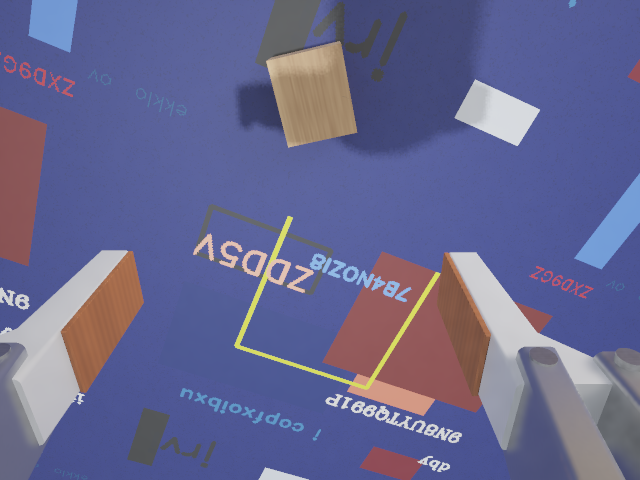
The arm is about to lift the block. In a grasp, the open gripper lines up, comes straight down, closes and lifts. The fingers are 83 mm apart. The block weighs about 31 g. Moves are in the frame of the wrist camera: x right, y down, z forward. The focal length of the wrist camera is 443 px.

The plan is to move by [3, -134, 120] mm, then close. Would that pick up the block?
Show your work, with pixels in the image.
Open fingertips: [234, 13] and [386, 12]
Their height above the table: 15 mm
Way in: clear.
Between the pads: nothing. They close 6 mm to the side of it.
Answer: No.

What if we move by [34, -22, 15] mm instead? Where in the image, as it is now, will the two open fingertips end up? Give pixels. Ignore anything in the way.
[267, 201] and [537, 202]

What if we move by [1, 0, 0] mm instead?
[144, 277] and [445, 279]

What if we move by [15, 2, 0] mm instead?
[194, 286] and [495, 287]

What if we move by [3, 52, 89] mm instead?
[220, 370] and [394, 371]
